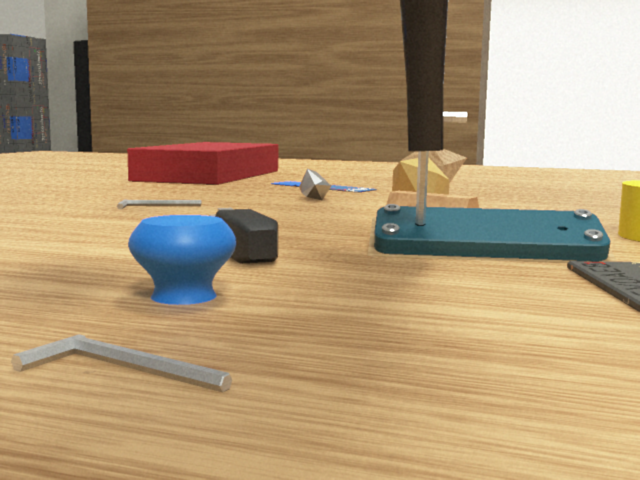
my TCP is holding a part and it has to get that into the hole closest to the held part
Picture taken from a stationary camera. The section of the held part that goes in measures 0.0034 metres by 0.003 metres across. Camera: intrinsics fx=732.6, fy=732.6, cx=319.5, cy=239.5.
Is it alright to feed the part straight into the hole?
Yes. It's lined up and straight, so guide it straight in.
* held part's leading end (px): [420, 223]
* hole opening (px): [420, 223]
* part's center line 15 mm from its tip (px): [422, 183]
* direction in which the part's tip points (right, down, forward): [0.02, 0.90, 0.43]

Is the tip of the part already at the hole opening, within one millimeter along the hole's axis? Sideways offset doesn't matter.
yes
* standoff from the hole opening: 0.2 mm
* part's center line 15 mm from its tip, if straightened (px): [422, 183]
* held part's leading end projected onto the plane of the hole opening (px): [420, 223]
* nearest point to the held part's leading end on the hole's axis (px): [420, 223]
